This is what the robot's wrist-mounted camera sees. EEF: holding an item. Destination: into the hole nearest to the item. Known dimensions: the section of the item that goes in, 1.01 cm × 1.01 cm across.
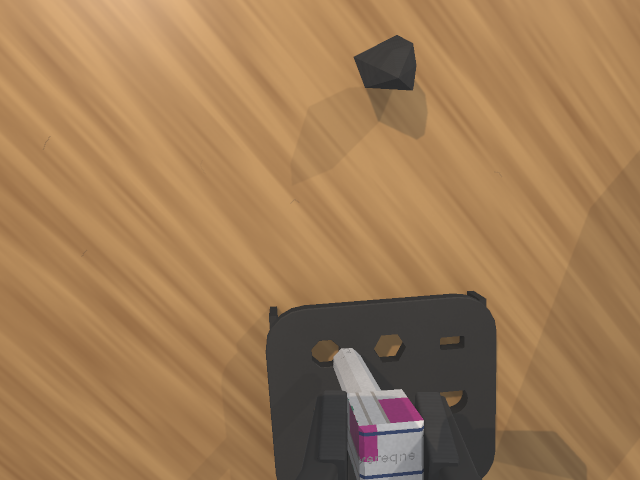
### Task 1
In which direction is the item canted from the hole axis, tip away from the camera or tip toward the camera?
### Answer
away
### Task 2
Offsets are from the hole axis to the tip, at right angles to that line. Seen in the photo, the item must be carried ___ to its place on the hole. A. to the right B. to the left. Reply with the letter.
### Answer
B
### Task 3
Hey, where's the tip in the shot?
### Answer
(347, 361)
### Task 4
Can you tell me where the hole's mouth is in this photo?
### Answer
(326, 354)
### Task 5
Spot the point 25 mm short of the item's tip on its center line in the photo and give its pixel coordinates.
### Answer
(361, 390)
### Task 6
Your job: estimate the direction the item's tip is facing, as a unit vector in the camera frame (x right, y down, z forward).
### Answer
[-0.11, -0.07, 0.99]
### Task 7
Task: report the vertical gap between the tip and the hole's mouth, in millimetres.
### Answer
11.8
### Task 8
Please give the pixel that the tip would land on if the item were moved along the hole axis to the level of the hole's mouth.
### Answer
(342, 348)
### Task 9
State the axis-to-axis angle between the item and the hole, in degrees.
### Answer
5
